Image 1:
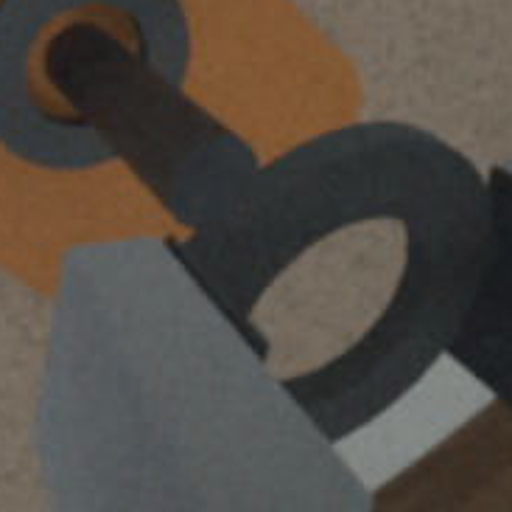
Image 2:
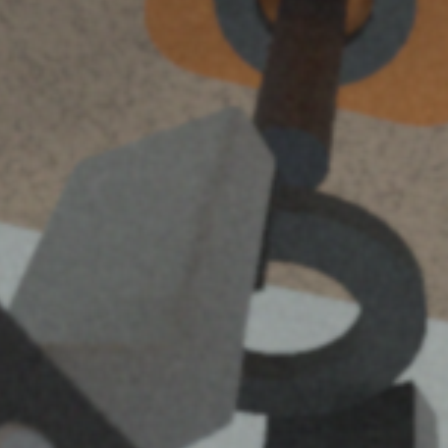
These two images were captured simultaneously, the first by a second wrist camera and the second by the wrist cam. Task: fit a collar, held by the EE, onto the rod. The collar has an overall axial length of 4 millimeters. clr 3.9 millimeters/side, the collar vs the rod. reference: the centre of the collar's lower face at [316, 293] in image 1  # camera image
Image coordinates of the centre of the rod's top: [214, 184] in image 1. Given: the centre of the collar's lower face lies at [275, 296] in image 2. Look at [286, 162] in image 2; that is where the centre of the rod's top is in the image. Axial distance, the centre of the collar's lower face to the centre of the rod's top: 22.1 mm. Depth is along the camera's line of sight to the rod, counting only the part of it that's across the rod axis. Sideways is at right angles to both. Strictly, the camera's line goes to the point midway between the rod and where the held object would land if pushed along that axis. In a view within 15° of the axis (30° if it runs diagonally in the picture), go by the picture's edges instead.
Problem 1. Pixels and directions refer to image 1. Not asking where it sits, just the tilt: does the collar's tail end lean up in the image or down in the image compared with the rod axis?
down

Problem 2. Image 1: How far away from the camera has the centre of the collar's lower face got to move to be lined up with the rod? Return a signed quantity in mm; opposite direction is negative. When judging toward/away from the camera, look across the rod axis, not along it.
+0.3
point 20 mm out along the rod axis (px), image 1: [312, 275]
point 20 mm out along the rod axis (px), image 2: [269, 278]
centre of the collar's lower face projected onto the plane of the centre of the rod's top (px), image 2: [293, 166]
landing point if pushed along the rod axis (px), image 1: [206, 189]

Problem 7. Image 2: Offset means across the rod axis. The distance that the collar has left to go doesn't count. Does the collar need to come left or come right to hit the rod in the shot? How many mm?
Left, 0.9 mm

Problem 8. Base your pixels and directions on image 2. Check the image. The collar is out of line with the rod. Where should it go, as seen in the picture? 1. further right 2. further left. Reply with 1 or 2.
2
